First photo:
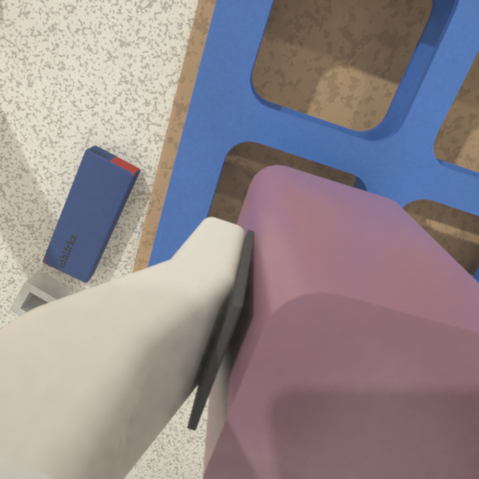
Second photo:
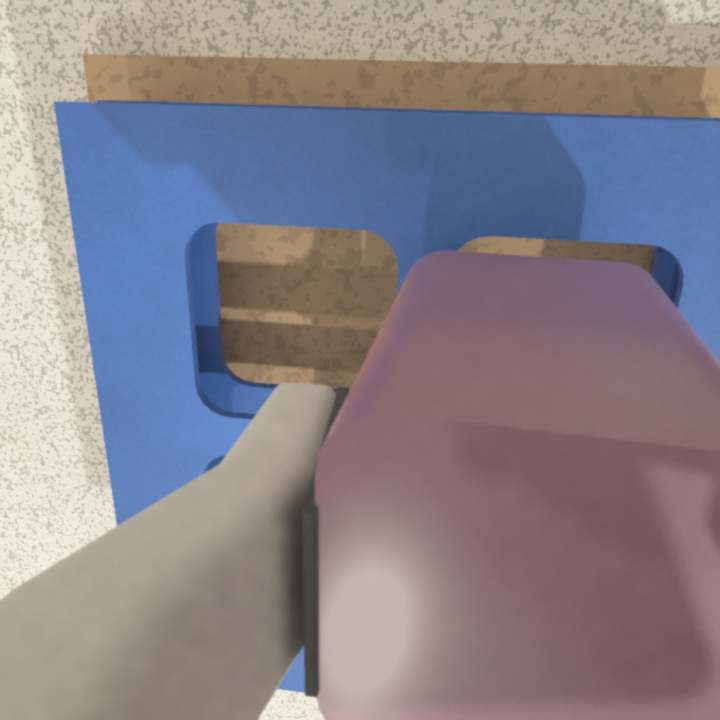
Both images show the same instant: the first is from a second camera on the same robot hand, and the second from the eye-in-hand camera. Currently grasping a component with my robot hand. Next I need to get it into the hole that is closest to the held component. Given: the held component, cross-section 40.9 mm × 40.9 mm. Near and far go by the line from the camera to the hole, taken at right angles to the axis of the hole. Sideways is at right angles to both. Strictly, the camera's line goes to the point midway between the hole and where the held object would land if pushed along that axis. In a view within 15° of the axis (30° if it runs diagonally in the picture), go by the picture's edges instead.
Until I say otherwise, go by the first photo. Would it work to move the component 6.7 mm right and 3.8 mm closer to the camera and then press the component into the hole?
Not yet. That move goes the wrong way. Tilt the component's tail end 3° left, pivoting on its leading end. Move the component 6.7 mm left and 3.8 mm closer to the camera. Then guide it straight in.
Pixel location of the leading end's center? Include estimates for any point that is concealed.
(307, 254)
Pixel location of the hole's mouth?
(279, 225)
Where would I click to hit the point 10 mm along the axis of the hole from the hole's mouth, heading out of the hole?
(280, 239)
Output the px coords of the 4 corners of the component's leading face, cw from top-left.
(259, 157), (413, 206), (348, 334), (211, 298)
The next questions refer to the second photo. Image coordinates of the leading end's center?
(518, 372)
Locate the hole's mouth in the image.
(552, 348)
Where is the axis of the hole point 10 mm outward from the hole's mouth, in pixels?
(560, 369)
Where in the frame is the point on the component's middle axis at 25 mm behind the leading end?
(522, 445)
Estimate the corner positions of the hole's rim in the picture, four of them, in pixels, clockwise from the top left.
(451, 234), (691, 246), (645, 453), (435, 435)
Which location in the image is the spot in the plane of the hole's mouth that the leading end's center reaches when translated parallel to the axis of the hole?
(511, 344)
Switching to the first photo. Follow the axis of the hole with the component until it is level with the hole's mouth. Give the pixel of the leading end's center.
(303, 234)
